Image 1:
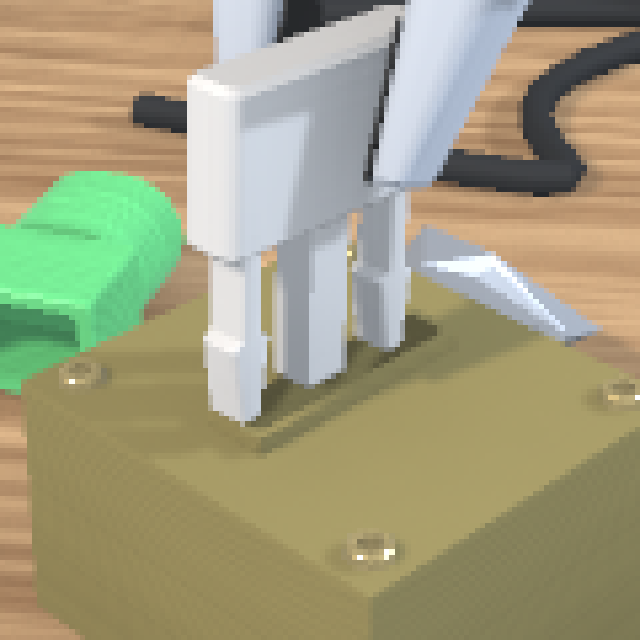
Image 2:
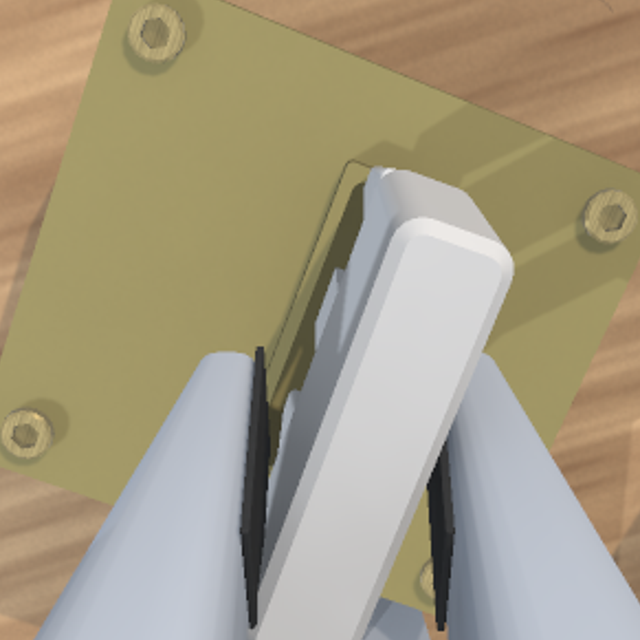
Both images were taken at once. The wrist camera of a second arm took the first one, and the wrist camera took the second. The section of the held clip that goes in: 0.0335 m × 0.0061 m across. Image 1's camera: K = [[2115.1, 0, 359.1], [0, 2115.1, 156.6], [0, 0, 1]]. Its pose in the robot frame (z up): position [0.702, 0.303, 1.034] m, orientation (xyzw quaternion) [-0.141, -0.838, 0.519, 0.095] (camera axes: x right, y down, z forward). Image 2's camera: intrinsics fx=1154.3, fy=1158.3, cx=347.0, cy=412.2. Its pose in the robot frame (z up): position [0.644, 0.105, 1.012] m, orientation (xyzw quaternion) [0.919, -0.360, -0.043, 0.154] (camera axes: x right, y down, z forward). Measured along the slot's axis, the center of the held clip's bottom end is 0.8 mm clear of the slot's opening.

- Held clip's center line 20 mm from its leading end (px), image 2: [358, 359]
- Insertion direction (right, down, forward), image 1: [-0.01, 0.90, 0.44]
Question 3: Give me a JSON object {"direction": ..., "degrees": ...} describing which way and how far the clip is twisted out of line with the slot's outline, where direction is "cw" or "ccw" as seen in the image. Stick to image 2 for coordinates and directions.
{"direction": "ccw", "degrees": 2}
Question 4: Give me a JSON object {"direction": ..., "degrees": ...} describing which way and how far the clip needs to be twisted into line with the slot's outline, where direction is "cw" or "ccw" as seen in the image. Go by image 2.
{"direction": "cw", "degrees": 2}
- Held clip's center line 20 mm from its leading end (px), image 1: [312, 235]
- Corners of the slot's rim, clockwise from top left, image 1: [221, 408], [406, 311], [445, 330], [260, 430]
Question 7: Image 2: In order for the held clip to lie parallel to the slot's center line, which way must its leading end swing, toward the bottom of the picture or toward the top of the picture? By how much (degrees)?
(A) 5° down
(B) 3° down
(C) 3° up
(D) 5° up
B
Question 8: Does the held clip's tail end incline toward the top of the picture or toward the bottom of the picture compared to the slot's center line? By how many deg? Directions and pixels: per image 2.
Down, 3°
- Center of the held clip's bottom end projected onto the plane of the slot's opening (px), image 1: [308, 378]
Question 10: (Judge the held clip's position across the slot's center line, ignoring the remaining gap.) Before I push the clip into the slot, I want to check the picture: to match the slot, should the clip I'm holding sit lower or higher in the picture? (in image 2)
lower
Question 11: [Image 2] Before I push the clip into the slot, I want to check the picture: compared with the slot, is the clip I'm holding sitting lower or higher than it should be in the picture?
higher
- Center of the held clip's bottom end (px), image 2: [351, 303]
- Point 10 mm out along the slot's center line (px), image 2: [331, 358]
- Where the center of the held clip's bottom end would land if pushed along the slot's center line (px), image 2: [351, 301]
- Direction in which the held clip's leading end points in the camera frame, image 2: [-0.03, -0.36, 0.93]
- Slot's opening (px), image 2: [330, 334]
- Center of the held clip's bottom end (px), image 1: [308, 373]
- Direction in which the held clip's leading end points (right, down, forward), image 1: [-0.03, 0.91, 0.41]
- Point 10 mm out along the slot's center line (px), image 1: [337, 302]
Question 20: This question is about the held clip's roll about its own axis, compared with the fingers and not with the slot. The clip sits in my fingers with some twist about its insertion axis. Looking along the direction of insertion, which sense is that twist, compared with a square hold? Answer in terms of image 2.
Clockwise
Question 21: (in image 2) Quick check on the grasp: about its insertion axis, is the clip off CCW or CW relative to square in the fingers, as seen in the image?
CW
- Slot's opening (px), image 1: [337, 368]
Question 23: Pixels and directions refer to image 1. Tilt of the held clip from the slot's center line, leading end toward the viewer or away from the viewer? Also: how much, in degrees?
Toward, 2°
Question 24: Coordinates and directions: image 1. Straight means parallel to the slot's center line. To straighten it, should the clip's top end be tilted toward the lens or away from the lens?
Toward the lens, 2 degrees.
